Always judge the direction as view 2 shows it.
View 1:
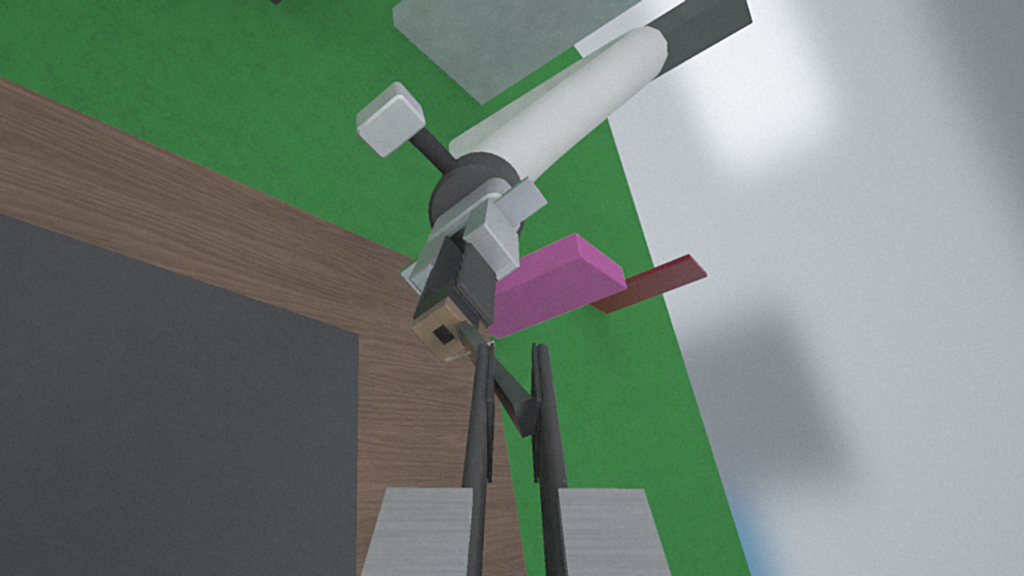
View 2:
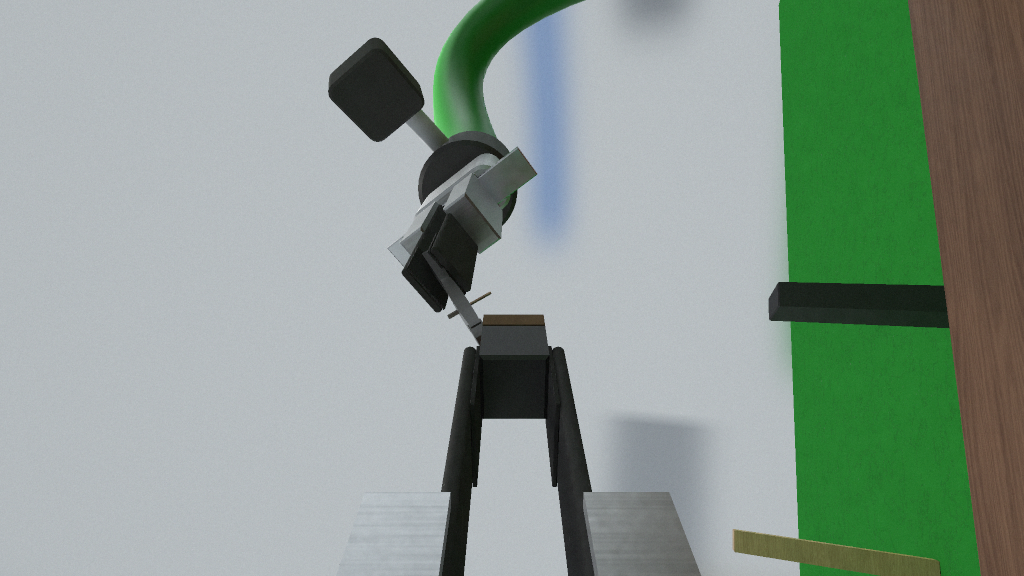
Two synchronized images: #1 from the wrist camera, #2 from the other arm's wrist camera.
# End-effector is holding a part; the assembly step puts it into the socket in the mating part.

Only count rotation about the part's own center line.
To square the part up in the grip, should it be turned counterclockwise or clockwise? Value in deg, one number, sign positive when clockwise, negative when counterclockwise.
-15
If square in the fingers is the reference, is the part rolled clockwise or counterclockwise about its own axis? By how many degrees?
clockwise, 15°
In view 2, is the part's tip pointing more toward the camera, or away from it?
toward
